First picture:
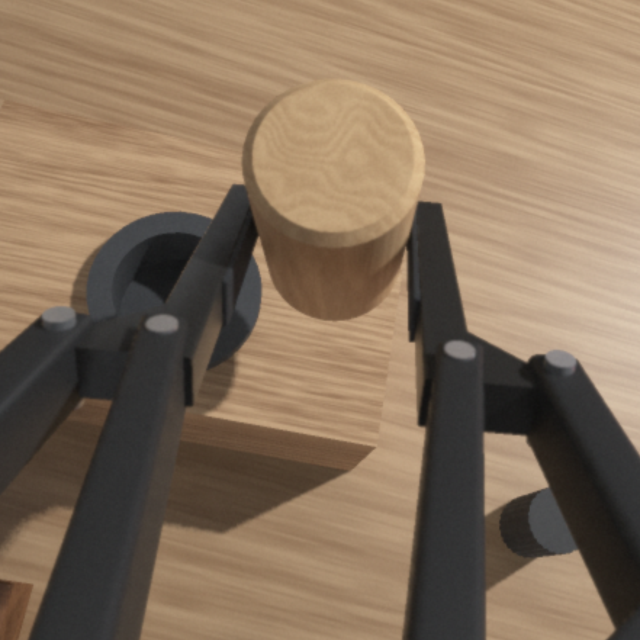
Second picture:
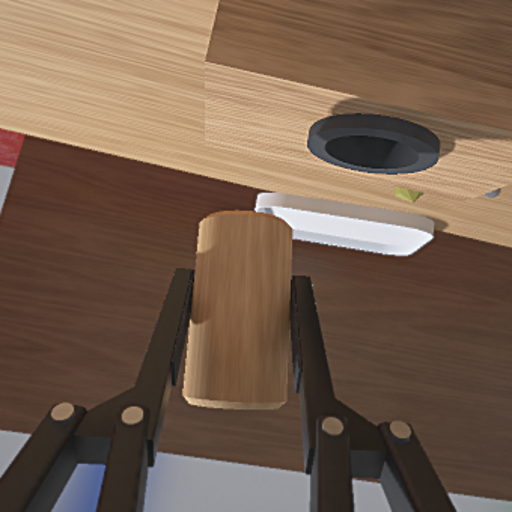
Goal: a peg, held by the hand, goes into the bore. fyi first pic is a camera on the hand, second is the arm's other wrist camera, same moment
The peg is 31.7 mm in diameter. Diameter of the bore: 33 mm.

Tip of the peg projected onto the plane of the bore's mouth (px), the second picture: (264,134)
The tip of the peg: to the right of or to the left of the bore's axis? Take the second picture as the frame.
Left
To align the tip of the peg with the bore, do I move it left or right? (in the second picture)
Right
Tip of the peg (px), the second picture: (246,222)
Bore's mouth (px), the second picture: (370,153)
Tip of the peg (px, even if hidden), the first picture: (334,258)
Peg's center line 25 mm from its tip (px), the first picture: (334,222)
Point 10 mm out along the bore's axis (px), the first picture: (174,275)
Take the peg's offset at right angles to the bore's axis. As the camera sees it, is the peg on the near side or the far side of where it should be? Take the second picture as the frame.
the near side
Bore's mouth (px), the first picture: (176,288)
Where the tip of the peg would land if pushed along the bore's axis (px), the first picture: (318,303)
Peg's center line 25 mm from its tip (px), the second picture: (241,296)
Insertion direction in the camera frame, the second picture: [0.18, -0.96, 0.23]
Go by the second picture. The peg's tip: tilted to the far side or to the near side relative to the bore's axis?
Far side
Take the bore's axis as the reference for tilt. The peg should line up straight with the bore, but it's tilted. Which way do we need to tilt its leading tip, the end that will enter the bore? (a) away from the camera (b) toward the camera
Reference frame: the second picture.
b
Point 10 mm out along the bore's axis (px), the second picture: (366,180)
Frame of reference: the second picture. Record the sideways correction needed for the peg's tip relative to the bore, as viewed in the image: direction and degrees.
Right, 8°
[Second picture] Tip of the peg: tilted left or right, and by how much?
Left by 8°
